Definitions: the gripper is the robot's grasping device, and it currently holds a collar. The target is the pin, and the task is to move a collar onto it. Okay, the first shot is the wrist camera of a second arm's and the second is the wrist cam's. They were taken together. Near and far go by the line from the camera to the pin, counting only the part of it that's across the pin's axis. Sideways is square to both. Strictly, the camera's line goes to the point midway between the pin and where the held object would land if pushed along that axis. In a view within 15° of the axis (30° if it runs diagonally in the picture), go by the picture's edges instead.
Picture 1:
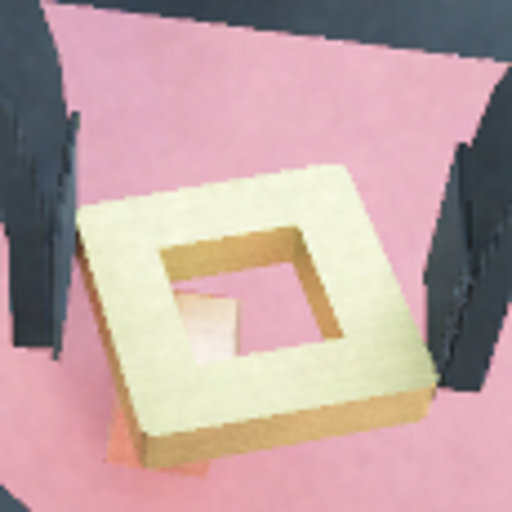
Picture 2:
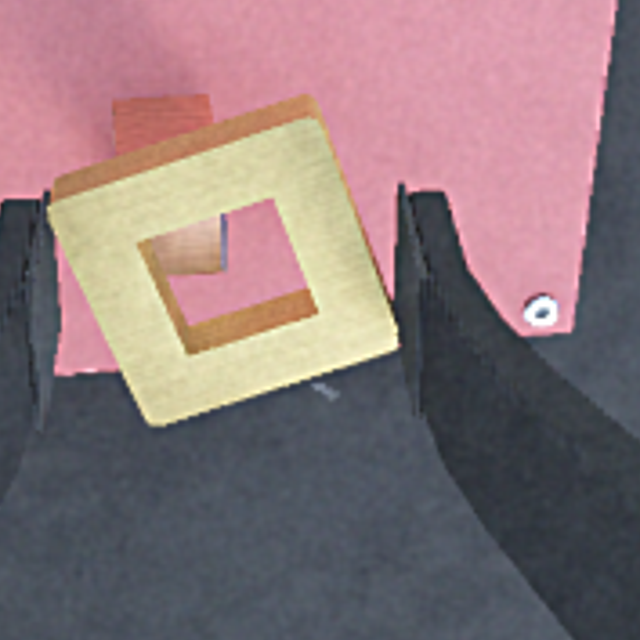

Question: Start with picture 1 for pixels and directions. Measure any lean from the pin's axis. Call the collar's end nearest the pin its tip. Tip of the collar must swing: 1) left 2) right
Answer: 1
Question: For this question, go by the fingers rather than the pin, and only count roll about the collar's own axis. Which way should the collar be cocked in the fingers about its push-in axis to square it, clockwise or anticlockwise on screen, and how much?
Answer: clockwise, 19.3°
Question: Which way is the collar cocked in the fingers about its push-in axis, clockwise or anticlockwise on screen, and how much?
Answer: anticlockwise, 19.3°
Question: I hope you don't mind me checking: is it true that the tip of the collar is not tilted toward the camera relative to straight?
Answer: No
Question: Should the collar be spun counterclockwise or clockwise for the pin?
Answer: Clockwise
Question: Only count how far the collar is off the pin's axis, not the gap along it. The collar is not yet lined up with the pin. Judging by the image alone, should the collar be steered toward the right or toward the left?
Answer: Toward the left
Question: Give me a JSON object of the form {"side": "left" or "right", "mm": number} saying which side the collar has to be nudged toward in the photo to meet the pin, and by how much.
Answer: {"side": "left", "mm": 5.5}
